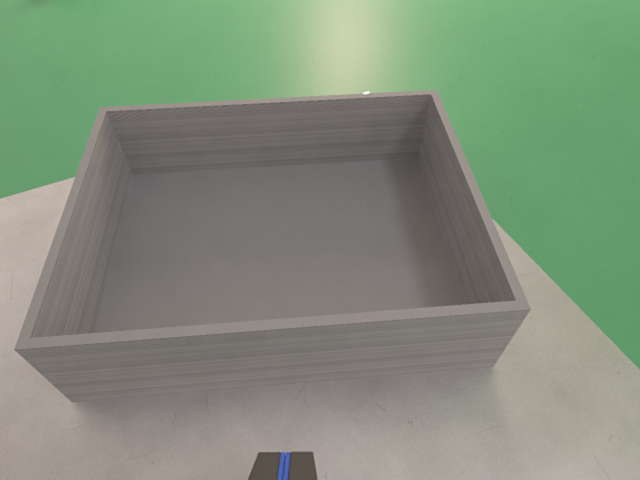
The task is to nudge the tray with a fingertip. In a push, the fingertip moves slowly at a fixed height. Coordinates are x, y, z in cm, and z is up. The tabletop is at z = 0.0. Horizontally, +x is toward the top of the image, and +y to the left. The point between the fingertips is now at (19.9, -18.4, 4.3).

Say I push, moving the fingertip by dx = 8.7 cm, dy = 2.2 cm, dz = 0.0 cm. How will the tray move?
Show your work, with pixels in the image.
The push goes from (285, 467) to (242, 240).
In the image, it goes mostly up.
The center of mass is at (279, 235). Projected to the push's height, it's at (275, 196).
The push's line passes left of the center of mass.
Pushing up, left of the center of mass, turns it clockwise.
Answer: It slides, and turns clockwise by about 10° (seen from above).

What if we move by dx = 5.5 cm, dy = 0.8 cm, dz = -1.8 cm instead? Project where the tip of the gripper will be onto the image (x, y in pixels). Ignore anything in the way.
(274, 329)

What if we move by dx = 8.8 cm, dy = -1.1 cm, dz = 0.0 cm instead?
(322, 237)

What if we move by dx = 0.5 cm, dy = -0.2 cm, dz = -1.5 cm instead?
(295, 464)
